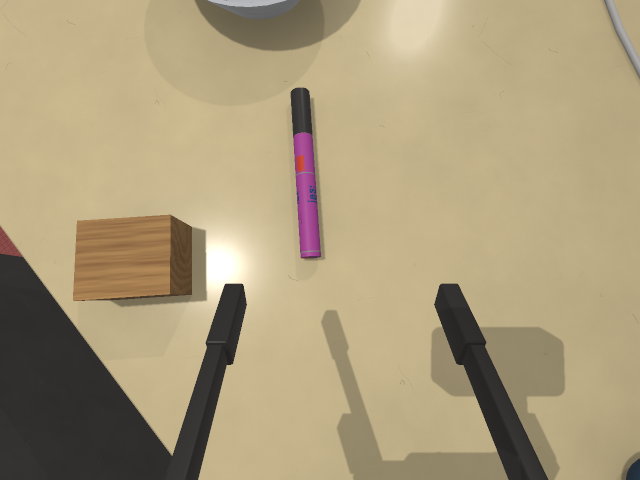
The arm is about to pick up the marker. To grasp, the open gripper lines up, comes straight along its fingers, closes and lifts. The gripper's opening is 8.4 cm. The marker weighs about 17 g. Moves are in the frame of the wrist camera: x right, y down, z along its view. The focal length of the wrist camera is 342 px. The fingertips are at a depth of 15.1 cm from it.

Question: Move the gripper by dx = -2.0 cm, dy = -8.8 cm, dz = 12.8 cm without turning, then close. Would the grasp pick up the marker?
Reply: Yes
